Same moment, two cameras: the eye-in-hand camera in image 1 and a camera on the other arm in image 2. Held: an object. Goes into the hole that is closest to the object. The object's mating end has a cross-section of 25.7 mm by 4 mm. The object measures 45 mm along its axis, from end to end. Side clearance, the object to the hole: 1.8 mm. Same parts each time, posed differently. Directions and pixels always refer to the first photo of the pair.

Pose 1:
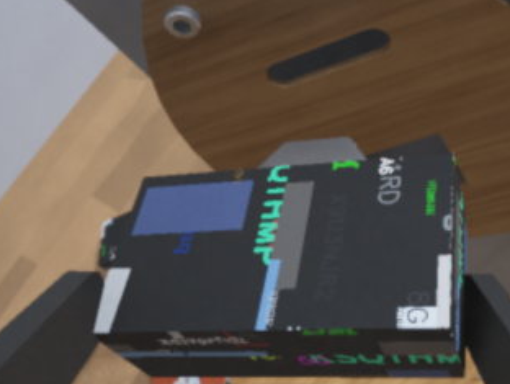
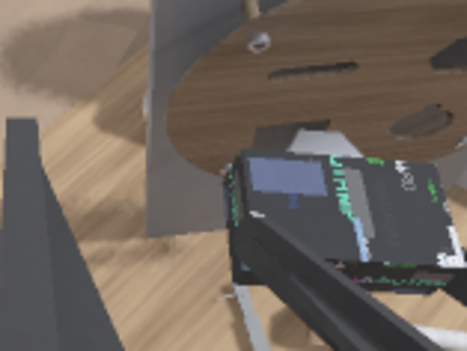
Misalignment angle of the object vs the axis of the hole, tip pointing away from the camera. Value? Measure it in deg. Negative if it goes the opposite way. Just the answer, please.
2

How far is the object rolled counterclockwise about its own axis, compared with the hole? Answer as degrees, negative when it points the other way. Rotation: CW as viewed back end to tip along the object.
-11

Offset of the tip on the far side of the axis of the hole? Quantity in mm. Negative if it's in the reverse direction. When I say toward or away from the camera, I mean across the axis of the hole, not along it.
2.6

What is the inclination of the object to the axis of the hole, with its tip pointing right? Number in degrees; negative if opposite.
7

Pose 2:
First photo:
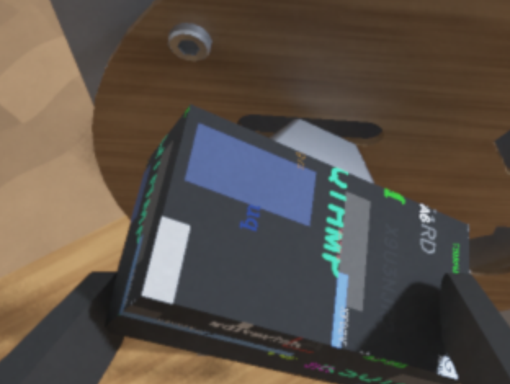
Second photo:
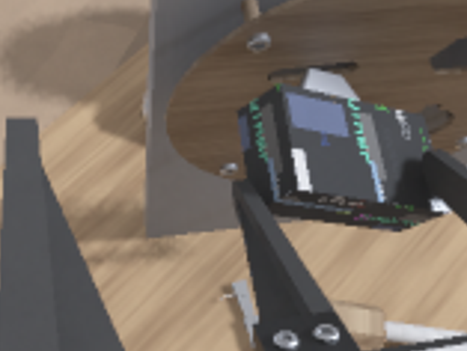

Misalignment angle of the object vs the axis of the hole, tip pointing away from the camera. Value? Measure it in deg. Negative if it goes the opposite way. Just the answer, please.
-3

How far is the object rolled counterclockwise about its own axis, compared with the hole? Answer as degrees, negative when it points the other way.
-31

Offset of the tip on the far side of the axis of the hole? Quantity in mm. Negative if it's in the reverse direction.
-1.2

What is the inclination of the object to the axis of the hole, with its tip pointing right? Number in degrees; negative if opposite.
3
